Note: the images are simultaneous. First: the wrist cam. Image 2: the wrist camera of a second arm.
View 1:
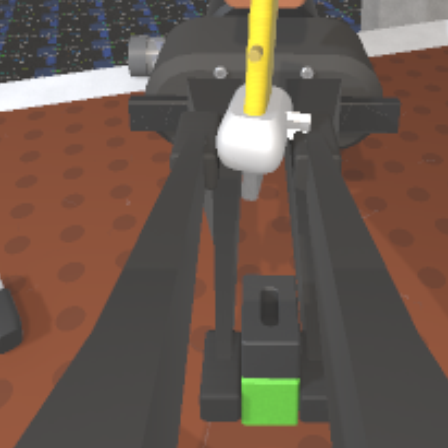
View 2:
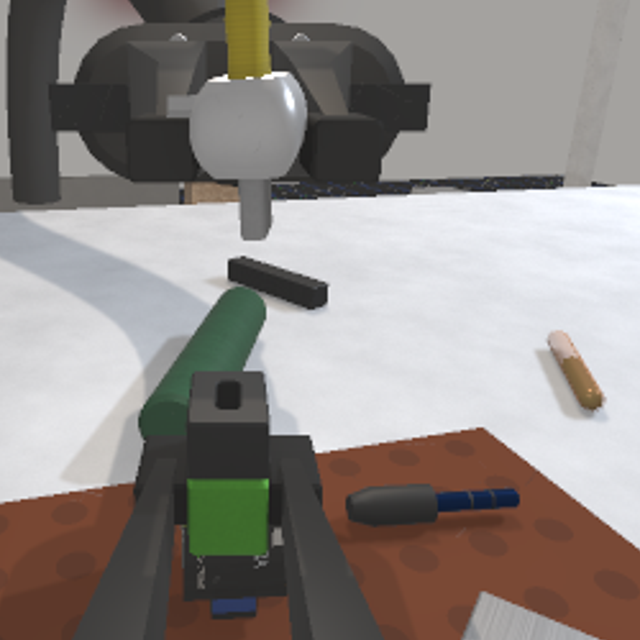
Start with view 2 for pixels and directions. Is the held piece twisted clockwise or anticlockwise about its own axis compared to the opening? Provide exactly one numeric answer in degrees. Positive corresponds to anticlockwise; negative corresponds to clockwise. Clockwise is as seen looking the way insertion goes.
-10
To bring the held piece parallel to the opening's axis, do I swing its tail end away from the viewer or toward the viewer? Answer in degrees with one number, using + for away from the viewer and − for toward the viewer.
+2
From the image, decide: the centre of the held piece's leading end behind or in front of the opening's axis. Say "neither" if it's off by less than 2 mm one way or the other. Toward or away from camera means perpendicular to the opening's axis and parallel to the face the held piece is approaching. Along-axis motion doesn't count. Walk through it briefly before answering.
View 2: tip at [257, 231], opening at [228, 394]
View 1: tip at [252, 187], opening at [270, 306]
Let g be the gap along the axis, d the offset away from view 2's camera, and s the offset to the right in view 2
s ≈ 3.9 mm
In view 2 it looks 21.3 mm out along the axis: 0.89 g + 0.46 d - 0.01 s = 21.3
In view 1 it looks 20.9 mm out along the axis: 0.68 g - 0.74 d - 0.01 s = 20.9
Solving: g = 26.2 mm, d = -4.2 mm
Final answer: in front
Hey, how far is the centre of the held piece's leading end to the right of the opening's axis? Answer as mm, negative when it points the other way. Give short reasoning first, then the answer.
Tip at [257, 231], opening at [228, 394]
Gap along the axis ≈ 26.3 mm
Pushed straight in, it lands at [254, 408]
Its miss has a component of 26.3 px to the right
Scale that way ≈ 6.72 px/mm
Offset = 26.3 / 6.72 = 3.9 mm
Final answer: +3.9
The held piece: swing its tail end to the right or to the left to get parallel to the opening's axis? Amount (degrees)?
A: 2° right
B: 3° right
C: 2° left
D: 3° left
B
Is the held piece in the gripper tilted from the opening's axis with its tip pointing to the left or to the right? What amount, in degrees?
right, 3°
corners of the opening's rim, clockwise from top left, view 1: [261, 288], [278, 288], [279, 325], [261, 325]
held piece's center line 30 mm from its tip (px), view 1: [261, 49]
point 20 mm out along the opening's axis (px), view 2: [228, 267]
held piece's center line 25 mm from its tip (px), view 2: [248, 26]
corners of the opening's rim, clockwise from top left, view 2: [216, 380], [239, 380], [241, 409], [215, 409]
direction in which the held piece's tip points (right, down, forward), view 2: [0.06, 0.93, 0.36]
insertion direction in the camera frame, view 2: [0.00, 0.94, 0.34]
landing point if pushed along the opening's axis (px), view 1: [252, 289]
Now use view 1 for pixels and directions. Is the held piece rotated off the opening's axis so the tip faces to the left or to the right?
left
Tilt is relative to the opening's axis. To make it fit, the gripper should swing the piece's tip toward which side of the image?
Right
